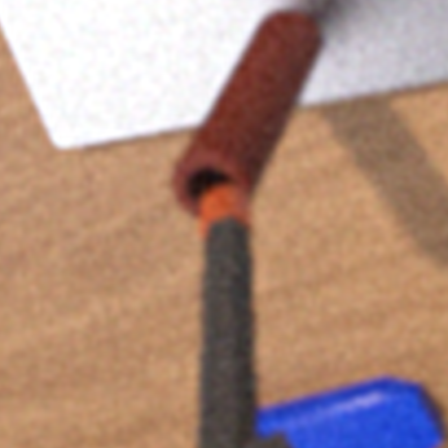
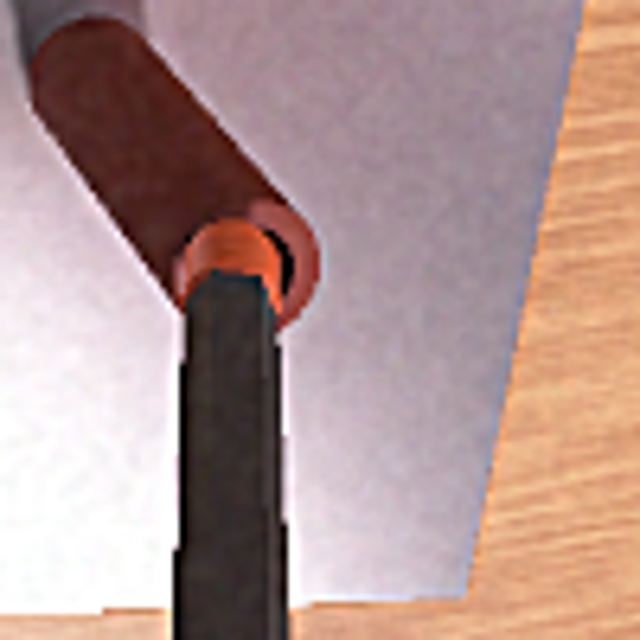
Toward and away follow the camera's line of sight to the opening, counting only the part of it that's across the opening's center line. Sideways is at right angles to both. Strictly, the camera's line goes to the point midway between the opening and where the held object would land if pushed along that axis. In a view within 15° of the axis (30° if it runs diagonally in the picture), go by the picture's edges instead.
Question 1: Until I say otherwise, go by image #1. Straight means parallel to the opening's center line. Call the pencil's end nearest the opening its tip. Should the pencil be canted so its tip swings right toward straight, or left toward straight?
Right
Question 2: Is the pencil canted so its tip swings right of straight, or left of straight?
Left
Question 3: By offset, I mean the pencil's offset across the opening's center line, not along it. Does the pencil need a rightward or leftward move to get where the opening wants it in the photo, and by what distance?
Leftward, 3.1 mm
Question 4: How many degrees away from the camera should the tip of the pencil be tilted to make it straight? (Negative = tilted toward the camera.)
-14.5°
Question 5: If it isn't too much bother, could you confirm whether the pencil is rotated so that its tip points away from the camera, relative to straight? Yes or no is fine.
Yes
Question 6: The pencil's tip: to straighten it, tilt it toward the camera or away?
Toward, by 14.5°.
